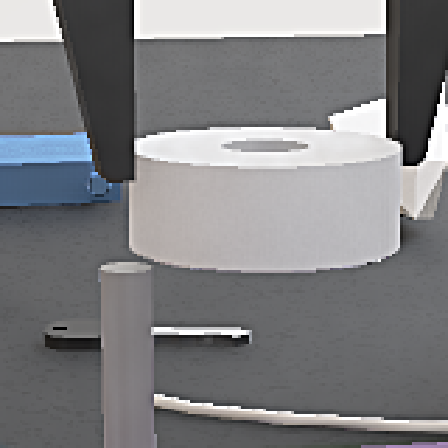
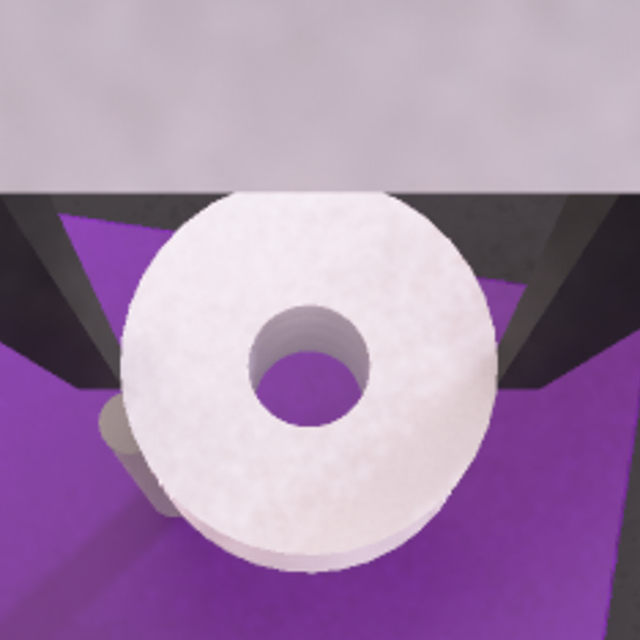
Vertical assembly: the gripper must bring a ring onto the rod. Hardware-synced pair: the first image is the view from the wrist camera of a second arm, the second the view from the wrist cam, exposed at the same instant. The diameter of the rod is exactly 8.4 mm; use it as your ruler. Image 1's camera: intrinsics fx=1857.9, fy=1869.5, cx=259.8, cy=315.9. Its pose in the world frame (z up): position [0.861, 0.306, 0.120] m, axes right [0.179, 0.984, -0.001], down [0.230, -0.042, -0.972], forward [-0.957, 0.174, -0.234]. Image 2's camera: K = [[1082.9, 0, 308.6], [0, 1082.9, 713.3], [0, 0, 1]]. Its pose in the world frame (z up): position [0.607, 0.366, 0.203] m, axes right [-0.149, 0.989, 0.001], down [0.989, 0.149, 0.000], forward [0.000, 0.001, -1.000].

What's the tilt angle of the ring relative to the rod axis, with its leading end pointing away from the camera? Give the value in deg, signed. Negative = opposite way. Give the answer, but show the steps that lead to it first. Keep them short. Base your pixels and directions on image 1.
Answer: If it were straight, the ring would be seen about 79° from end-on
It's seen about 79° from end-on
Its rear end leans 79 - 79 = 0°
So: 0
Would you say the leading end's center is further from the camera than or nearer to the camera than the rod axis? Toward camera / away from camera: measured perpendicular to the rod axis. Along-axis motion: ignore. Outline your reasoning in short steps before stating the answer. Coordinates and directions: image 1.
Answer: Image 1: leading end at [264, 244], rod at [126, 267]
Image 2: leading end at [308, 405], rod at [130, 422]
Let g be the gap along the axis, d the offset away from image 1's camera, and s the offset to the right in image 1
s ≈ 22.4 mm
In image 1 it looks 3.3 mm out along the axis: 0.98 g + 0.21 d - 0.01 s = 3.3
In image 2 it looks 21.4 mm across the axis (right is positive): 0.75 d + 0.66 s = 21.4
Solving: g = 1.7 mm, d = 8.8 mm
So: further
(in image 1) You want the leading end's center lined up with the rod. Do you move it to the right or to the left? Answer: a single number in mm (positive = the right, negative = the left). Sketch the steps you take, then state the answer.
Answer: Leading end at [264, 244], rod at [126, 267]
Gap along the axis ≈ 1.8 mm
Pushed straight on, it lands at [264, 255]
Its miss has a component of 138.8 px to the right
Scale that way ≈ 6.19 px/mm
Offset = 138.8 / 6.19 = 22.4 mm
So: -22.4
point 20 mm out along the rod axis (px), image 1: [123, 141]
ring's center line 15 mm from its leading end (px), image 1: [265, 153]
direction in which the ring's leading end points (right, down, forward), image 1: [0.00, 0.97, 0.23]
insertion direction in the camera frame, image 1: [0.00, 0.97, 0.23]
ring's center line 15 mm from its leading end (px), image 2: [309, 369]
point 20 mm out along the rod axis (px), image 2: [101, 376]
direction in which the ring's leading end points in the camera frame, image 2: [0.00, 0.00, 1.00]
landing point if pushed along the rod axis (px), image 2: [308, 409]
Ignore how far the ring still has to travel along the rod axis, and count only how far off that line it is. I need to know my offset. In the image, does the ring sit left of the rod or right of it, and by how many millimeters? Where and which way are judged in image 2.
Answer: Right of it, 23.5 mm
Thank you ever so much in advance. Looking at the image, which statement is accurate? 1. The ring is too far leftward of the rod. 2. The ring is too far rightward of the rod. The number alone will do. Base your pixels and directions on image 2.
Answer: 2
